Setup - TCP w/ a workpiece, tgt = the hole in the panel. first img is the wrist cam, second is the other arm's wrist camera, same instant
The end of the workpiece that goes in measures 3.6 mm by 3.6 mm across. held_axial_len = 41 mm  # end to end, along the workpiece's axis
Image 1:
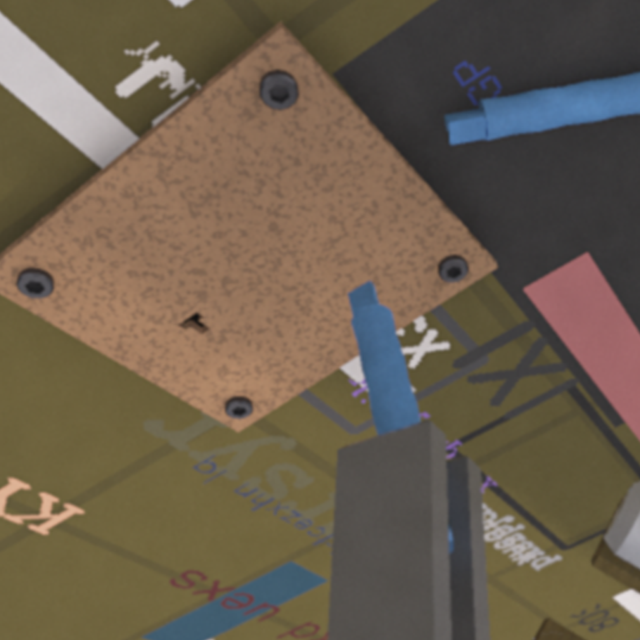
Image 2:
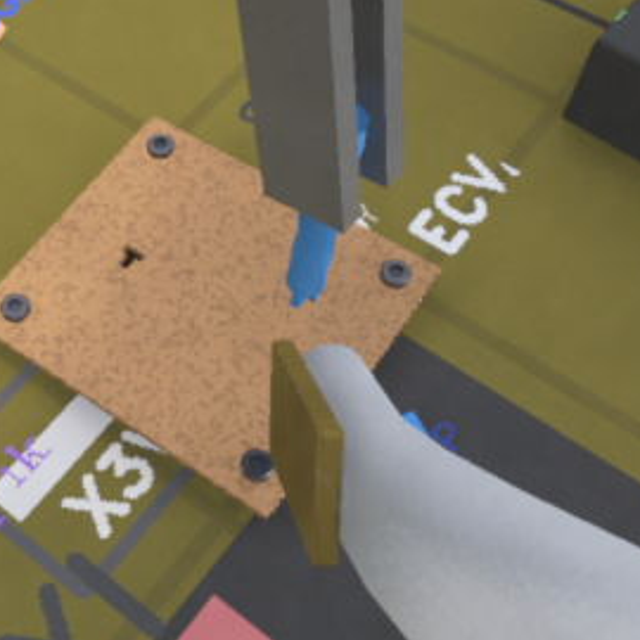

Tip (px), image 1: (365, 294)
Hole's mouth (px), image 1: (196, 325)
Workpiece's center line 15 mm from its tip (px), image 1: (385, 373)
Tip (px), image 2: (300, 299)
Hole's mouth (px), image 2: (129, 258)
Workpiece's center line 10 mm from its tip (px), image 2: (309, 262)
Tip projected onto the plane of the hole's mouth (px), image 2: (291, 354)
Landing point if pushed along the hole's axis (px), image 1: (350, 216)
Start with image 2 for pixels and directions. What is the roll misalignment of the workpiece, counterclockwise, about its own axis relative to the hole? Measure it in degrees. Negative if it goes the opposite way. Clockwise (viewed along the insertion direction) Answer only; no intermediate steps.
-5
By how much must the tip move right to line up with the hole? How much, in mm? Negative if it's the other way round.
-26.5
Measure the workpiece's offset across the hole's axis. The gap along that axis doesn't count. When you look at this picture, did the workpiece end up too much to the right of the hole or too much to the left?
right
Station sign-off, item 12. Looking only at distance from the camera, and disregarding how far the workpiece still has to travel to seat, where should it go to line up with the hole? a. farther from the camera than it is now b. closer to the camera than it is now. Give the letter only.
a
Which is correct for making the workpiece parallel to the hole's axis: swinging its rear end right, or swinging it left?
Left
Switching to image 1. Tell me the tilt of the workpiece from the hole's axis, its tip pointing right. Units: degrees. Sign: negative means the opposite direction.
-1
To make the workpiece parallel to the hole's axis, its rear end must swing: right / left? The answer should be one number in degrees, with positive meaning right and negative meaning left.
-1
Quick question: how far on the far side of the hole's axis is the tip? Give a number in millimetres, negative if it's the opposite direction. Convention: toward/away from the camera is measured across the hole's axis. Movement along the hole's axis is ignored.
-19.6
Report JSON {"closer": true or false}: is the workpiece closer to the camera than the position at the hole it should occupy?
{"closer": true}
